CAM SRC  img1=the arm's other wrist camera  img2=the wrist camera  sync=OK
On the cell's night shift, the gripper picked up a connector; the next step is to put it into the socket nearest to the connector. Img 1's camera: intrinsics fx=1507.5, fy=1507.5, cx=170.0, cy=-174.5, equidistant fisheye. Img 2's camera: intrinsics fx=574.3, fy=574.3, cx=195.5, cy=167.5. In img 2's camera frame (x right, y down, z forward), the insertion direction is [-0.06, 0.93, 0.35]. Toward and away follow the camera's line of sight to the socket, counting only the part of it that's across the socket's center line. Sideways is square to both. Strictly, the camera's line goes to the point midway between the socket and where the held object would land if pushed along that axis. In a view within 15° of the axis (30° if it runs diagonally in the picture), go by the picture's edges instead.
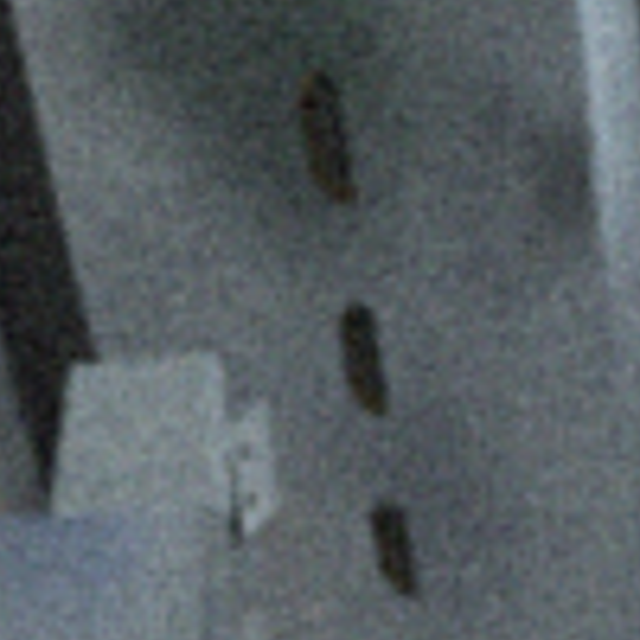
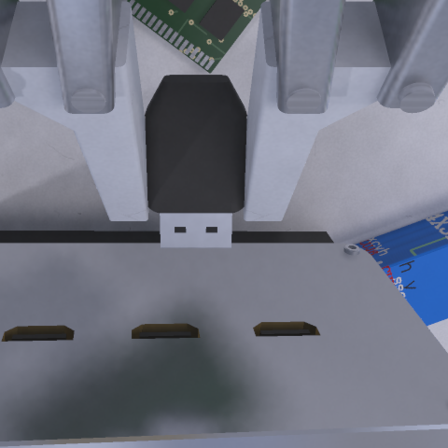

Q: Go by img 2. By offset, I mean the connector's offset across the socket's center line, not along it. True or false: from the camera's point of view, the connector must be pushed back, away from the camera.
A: True
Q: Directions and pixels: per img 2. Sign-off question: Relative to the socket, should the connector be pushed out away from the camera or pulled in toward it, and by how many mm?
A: Out away from the camera, 1.7 mm
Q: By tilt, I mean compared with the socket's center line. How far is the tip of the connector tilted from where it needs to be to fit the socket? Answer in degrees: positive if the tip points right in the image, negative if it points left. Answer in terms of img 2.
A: +3°
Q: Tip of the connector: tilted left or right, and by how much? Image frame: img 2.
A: Right by 3°
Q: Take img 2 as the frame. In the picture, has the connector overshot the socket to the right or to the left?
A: It has overshot to the right.
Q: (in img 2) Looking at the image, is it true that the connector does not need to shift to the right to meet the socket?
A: Yes
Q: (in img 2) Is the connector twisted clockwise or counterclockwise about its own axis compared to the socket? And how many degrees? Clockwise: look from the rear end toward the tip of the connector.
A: 6 degrees clockwise
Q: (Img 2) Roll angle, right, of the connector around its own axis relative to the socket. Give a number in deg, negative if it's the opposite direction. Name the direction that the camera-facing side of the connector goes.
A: -6
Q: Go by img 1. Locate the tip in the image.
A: (252, 443)
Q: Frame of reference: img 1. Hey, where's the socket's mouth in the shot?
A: (362, 361)
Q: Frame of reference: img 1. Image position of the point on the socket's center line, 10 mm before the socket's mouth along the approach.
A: (312, 411)
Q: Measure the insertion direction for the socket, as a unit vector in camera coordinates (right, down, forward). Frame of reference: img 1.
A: [0.60, -0.26, 0.76]
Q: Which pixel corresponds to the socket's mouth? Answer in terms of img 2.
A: (165, 330)
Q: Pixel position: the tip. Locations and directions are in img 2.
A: (195, 243)
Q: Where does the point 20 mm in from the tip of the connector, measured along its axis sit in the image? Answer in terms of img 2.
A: (195, 149)
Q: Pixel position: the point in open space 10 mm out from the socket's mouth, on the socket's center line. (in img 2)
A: (167, 291)
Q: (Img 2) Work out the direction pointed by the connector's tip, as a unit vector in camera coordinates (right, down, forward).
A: [0.00, 0.93, 0.36]
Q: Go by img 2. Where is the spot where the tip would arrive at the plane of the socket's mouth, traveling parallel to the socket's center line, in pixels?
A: (190, 337)
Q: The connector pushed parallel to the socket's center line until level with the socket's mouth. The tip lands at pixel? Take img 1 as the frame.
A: (374, 324)
